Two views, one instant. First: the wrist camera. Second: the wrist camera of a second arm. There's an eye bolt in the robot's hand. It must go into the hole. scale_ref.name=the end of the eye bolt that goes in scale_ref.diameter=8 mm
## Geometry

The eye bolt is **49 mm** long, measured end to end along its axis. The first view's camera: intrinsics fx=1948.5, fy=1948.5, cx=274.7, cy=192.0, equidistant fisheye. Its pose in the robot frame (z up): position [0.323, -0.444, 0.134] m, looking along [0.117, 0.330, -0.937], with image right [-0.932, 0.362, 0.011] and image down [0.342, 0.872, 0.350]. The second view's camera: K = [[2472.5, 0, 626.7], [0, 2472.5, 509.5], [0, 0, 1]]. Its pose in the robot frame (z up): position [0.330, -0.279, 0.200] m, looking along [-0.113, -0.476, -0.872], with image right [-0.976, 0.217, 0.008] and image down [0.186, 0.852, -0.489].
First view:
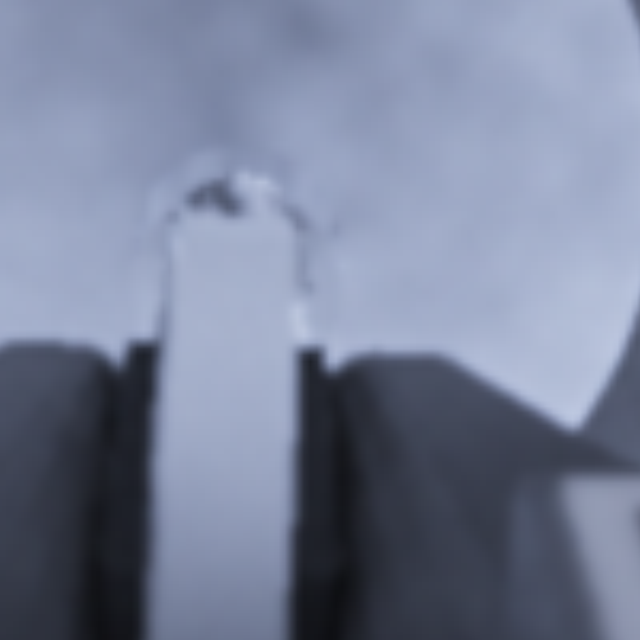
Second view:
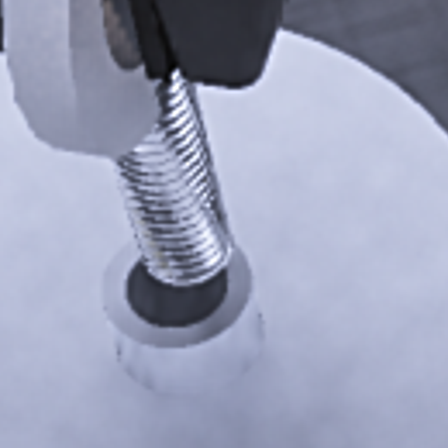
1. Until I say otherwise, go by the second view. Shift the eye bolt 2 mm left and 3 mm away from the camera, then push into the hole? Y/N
No. That move goes the wrong way. Shift the eye bolt 2 mm left and 3 mm towards the camera. Then guide it straight in.
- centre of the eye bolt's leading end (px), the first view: [236, 235]
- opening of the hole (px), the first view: [236, 290]
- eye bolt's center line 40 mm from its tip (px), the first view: [216, 606]
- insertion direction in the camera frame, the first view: [-0.01, -0.35, 0.94]
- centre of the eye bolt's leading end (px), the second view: [186, 249]
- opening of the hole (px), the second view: [176, 285]
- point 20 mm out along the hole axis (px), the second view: [137, 137]
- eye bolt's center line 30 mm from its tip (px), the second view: [122, 12]
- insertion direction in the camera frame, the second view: [-0.01, 0.49, 0.87]
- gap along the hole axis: 0 mm
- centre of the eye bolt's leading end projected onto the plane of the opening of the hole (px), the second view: [187, 251]
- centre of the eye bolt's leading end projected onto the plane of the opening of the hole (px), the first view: [236, 234]
